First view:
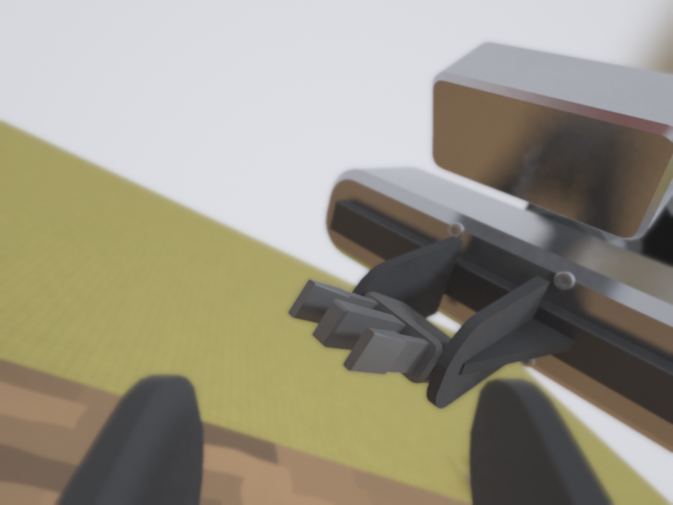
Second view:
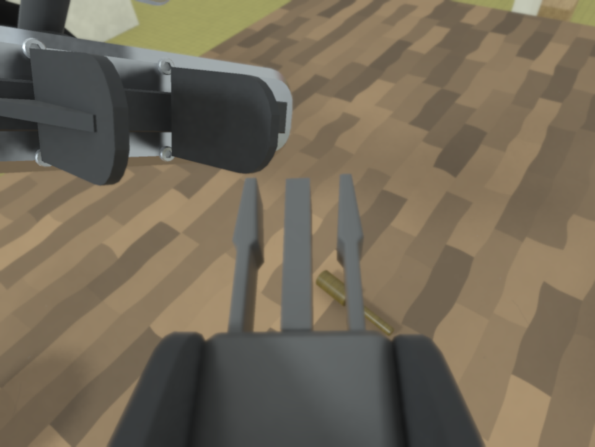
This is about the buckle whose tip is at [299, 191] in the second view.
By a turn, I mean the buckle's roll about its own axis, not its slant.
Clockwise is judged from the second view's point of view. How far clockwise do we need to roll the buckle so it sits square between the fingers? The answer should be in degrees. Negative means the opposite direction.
4
